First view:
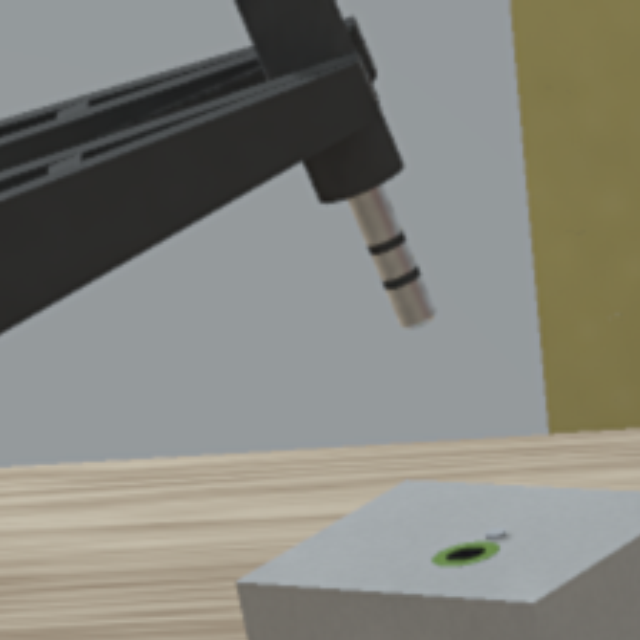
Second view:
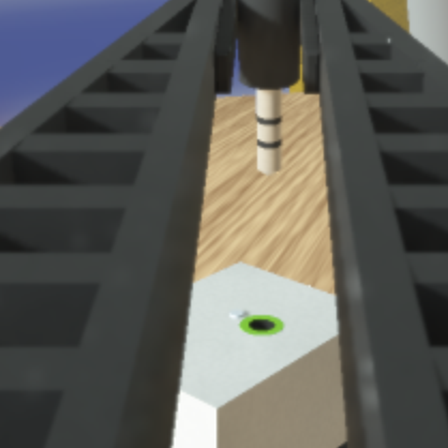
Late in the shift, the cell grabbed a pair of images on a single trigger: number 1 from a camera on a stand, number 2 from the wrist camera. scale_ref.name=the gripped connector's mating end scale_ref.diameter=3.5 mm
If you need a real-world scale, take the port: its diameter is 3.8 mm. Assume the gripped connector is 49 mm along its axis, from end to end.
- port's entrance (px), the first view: [465, 554]
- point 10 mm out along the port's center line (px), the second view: [262, 257]
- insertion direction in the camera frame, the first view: [0.22, 0.91, 0.35]
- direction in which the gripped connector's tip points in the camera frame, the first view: [0.41, 0.86, 0.29]
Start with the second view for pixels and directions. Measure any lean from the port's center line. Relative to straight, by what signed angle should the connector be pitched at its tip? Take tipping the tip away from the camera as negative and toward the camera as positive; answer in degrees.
+11.6°
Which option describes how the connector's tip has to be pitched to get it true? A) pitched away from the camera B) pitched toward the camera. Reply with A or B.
B
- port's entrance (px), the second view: [261, 325]
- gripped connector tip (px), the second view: [269, 170]
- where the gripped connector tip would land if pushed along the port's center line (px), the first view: [465, 556]
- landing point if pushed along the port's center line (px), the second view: [266, 325]
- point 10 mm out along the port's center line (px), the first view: [446, 452]
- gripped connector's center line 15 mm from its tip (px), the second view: [269, 70]
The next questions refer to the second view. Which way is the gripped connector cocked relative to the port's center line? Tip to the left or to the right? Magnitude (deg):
1.1° right
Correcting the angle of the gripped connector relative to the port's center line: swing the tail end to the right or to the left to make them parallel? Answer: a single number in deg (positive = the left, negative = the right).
-1.1
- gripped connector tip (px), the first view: [420, 323]
